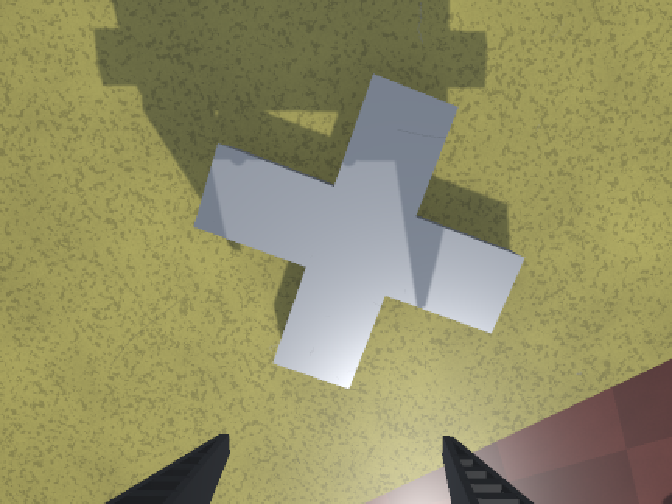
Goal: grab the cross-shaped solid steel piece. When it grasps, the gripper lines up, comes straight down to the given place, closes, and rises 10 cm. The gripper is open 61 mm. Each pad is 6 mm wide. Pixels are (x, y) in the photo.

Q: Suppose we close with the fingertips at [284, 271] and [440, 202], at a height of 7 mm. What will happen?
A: It's held firmly, and lifts cleanly.
